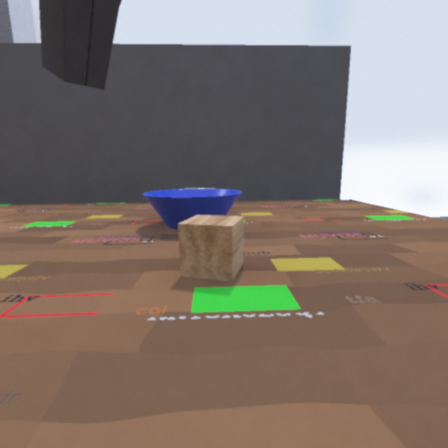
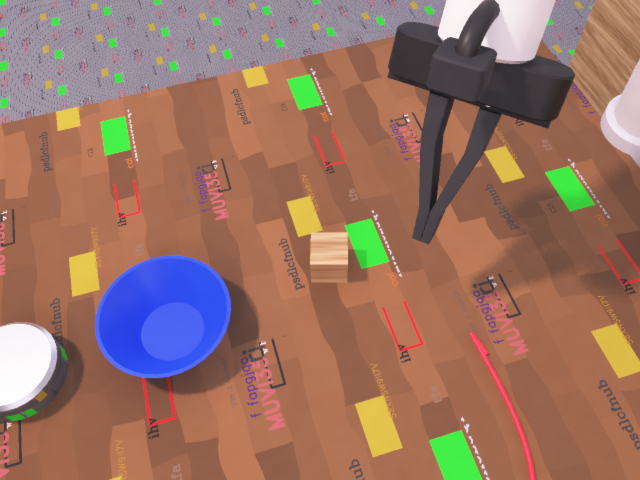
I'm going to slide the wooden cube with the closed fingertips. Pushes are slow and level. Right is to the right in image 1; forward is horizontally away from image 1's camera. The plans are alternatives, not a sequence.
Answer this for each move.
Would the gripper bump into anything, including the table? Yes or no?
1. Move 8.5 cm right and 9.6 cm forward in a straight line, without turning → No
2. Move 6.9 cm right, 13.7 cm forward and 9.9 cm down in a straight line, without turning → Yes
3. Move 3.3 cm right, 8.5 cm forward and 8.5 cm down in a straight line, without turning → Yes
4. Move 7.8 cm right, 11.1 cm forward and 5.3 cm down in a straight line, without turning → No
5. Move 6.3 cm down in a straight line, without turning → No
